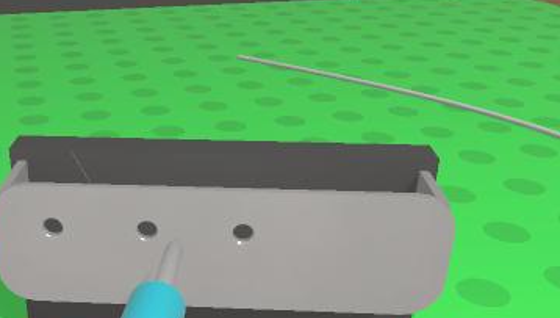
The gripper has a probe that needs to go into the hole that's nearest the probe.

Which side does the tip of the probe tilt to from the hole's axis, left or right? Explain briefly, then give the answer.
Tip at (177, 238)
30 mm back along its center line: (162, 287)
If it were straight, that would be at (170, 296)
The difference has a component of 9.2 px left
At about 3.95 px/mm, that's 9.2 / 3.95 = 2.3 mm
Its rear end leans asin(2.3 / 30) = 4° that way, so its tip points right
Answer: right
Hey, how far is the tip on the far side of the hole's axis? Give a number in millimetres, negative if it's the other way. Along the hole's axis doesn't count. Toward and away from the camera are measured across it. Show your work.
Tip at (177, 238), hole at (146, 230)
Gap along the axis ≈ 7.3 mm
Pushed straight in, it lands at (179, 226)
Its miss has a component of 9.7 px to the near side
Scale that way ≈ 2.89 px/mm
Offset = 9.7 / 2.89 = 3.4 mm
Answer: -3.4
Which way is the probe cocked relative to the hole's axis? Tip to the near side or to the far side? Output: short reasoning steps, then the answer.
If it were straight, the probe would be seen about 30° from end-on
It's seen about 25° from end-on
Its rear end leans 30 - 25 = 5° to the near side, so its tip points to the far side
Answer: far side
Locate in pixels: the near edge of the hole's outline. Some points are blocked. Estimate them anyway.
(148, 222)
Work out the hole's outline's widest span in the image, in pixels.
20 px
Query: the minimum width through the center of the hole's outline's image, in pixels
17 px
